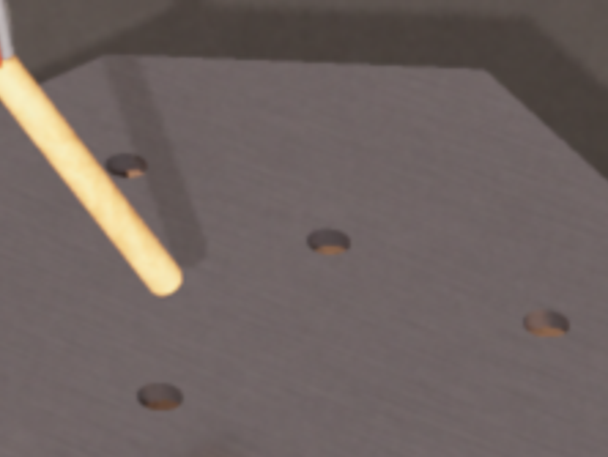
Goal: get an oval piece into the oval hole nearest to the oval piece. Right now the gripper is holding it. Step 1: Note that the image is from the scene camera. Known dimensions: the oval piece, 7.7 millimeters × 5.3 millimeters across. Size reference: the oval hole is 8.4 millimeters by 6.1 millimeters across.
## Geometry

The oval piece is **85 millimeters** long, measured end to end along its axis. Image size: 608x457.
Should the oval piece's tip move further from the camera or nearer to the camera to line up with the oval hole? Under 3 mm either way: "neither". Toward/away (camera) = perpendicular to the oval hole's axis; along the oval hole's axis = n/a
Nearer
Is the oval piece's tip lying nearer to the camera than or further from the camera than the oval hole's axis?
Further
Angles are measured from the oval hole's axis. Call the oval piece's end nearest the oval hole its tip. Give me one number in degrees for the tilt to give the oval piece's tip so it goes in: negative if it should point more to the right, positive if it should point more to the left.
+18°
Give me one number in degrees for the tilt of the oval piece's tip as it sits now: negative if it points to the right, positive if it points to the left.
-18°
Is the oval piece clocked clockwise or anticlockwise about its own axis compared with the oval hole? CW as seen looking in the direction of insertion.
Clockwise
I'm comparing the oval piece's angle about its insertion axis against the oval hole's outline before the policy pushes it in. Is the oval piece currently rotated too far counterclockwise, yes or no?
No.
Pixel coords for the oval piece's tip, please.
[165, 280]
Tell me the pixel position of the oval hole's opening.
[160, 396]
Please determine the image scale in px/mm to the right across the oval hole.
6.4
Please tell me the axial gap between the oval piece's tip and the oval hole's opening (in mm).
19 mm
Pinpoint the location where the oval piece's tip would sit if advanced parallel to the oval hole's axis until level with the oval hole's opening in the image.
[193, 371]
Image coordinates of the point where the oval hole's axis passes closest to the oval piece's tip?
[131, 305]
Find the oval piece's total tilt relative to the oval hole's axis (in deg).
18 deg
